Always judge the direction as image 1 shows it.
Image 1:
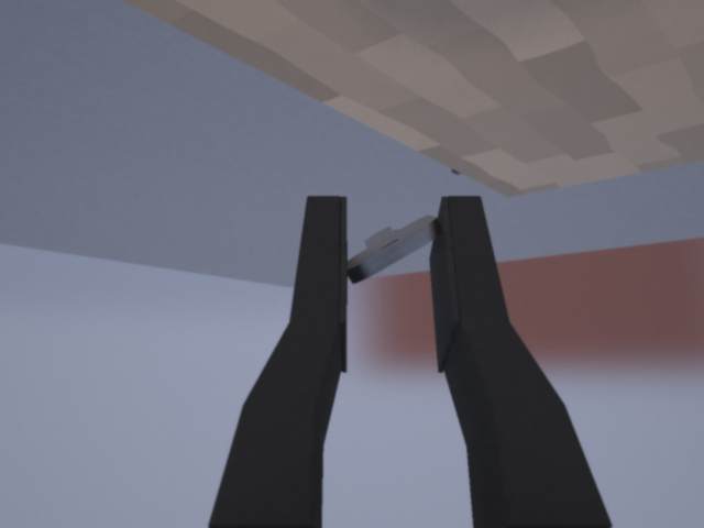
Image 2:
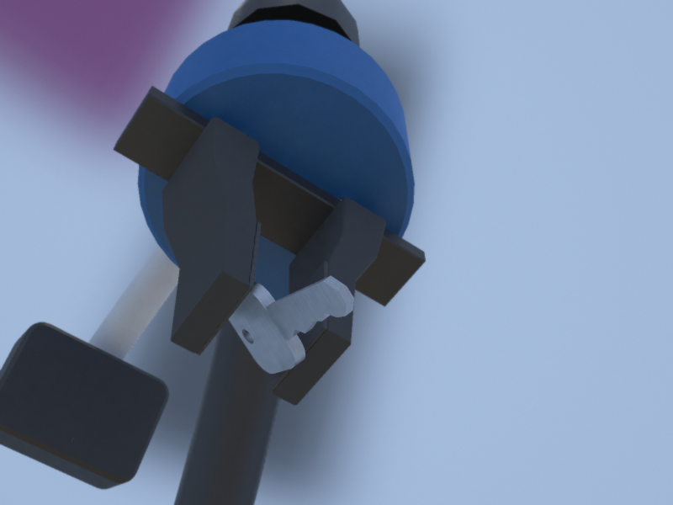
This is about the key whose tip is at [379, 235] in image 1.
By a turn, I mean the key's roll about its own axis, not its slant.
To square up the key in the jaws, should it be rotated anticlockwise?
no
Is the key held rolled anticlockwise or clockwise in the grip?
anticlockwise
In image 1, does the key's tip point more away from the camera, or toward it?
away
